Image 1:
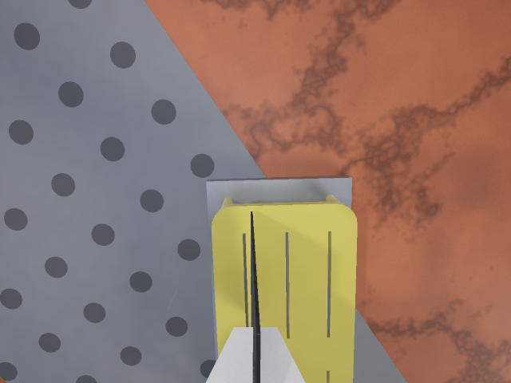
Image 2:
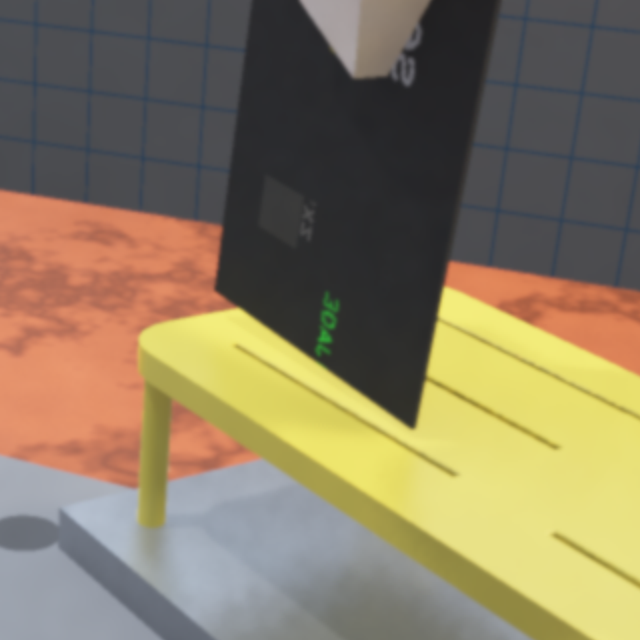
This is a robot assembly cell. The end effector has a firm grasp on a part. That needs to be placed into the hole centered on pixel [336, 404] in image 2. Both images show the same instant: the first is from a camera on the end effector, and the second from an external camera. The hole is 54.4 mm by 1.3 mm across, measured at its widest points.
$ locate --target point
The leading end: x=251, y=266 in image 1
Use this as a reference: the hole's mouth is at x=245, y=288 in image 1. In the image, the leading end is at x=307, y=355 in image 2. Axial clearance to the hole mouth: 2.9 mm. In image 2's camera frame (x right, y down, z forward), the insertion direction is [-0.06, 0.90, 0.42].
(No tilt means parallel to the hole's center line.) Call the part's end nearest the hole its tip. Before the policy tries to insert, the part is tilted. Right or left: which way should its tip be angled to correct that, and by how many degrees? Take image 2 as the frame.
Right, 3 degrees
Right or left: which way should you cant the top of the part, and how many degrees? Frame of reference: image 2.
Left, 3 degrees
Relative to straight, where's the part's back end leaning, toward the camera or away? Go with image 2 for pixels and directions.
It's leaning toward the camera.
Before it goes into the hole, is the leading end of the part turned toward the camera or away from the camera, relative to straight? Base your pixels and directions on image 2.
away
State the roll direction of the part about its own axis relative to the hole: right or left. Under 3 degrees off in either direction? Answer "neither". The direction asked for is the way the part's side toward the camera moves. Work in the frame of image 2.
neither
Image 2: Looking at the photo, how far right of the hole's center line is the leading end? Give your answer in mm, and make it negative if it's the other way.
-5.2
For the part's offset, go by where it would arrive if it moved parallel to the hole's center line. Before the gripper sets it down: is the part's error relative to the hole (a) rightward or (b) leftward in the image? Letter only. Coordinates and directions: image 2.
b
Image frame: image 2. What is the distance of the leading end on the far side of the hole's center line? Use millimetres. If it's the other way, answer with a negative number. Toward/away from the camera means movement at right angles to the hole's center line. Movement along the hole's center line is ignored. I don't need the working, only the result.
11.3
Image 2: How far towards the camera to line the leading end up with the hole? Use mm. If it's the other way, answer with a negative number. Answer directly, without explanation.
11.3
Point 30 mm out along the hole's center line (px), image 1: x=243, y=322
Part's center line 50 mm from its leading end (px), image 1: x=254, y=335
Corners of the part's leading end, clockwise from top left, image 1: x=250, y=214, x=252, y=214, x=252, y=315, x=250, y=315
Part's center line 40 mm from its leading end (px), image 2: x=347, y=108
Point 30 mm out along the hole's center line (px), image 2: x=356, y=214
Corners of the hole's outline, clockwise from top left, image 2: x=234, y=346, x=240, y=344, x=455, y=471, x=448, y=473
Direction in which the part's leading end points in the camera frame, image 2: [-0.11, 0.88, 0.45]
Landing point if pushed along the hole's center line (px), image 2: x=305, y=372
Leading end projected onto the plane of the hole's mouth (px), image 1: x=251, y=264
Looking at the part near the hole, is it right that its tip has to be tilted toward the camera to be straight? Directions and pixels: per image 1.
No
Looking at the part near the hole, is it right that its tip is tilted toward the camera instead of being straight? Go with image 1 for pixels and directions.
Yes
